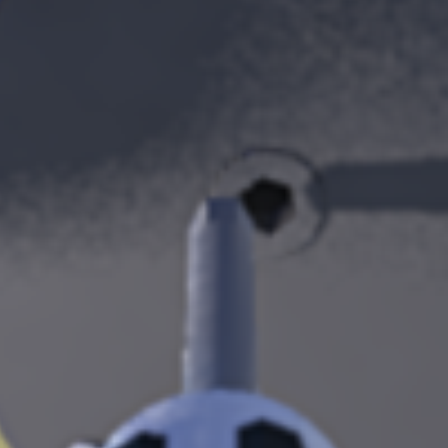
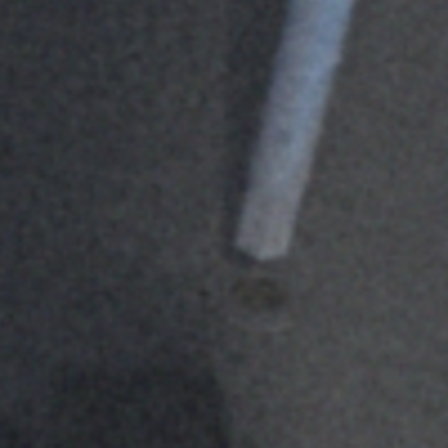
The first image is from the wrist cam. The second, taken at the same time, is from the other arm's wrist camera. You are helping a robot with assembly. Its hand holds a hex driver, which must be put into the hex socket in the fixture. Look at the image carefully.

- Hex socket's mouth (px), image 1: (267, 205)
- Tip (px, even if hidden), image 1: (222, 222)
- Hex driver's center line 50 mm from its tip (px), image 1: (220, 386)
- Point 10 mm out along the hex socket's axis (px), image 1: (270, 230)
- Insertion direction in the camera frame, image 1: [0.05, -0.46, 0.89]
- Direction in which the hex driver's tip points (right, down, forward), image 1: [0.06, -0.46, 0.89]
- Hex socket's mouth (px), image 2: (258, 291)
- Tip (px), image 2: (260, 243)
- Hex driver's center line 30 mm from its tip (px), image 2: (311, 41)
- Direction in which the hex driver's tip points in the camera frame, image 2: [-0.09, 0.79, 0.60]
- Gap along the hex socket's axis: 11.8 mm
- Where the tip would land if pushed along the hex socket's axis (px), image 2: (242, 318)
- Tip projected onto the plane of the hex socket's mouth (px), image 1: (221, 192)

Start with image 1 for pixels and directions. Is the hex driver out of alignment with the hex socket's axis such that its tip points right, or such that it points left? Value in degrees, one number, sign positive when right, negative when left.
1

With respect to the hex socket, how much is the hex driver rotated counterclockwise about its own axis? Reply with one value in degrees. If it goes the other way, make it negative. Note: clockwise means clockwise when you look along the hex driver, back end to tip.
19

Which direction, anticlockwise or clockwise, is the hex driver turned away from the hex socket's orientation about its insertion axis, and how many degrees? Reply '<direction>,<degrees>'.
anticlockwise,19

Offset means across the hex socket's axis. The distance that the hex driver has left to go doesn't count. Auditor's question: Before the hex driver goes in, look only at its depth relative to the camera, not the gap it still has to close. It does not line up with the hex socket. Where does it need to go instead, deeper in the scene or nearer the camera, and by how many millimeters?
Deeper in the scene, 1.9 mm
